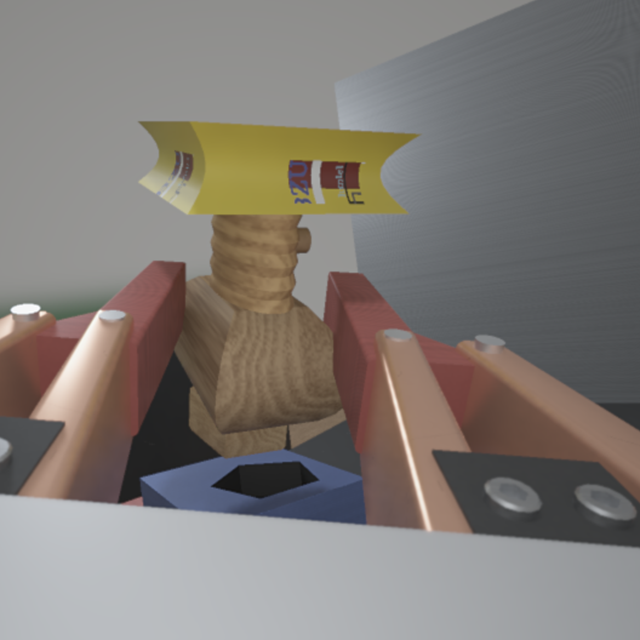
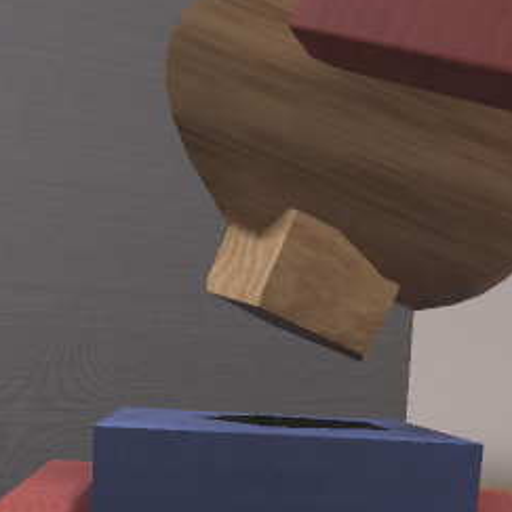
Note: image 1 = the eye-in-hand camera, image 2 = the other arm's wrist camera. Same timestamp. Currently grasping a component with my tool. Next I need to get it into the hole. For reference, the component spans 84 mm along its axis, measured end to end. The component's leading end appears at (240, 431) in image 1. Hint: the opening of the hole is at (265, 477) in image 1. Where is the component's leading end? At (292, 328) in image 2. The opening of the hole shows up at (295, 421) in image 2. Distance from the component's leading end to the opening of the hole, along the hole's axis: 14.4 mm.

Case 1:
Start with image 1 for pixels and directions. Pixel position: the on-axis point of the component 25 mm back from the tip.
(245, 353)
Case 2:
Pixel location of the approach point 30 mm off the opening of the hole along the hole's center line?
(254, 376)
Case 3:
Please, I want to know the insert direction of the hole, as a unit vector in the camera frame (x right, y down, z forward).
[0.11, 0.99, 0.01]
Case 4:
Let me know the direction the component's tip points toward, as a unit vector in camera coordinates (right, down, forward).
[-0.05, 0.94, 0.33]
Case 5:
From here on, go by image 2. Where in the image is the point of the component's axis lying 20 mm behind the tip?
(348, 201)
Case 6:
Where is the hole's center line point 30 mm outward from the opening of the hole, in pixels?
(308, 227)
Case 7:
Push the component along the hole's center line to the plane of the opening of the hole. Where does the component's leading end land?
(286, 423)
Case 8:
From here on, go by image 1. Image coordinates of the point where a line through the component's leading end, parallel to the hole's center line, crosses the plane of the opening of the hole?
(245, 480)
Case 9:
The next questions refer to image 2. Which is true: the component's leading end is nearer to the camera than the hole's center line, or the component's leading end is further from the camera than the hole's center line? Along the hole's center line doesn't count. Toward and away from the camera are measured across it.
Nearer
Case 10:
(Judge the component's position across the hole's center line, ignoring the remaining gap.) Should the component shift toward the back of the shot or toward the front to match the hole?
Toward the back
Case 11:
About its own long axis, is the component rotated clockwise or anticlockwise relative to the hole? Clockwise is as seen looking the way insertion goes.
Clockwise
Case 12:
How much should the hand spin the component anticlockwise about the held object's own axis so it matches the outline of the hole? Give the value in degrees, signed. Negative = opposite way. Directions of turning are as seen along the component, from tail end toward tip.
10
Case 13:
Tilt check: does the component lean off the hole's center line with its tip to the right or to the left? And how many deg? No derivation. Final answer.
21° left
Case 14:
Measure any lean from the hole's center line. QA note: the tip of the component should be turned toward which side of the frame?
Right
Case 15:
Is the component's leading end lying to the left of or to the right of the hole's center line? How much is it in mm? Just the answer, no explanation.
1.4 mm left
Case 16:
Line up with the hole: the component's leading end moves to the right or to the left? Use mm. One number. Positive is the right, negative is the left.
1.4
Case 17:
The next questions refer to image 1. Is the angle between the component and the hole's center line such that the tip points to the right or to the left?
Left
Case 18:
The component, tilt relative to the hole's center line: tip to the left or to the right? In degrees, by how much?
9° left
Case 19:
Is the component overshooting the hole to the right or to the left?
left
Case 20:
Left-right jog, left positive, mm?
-5.9 mm
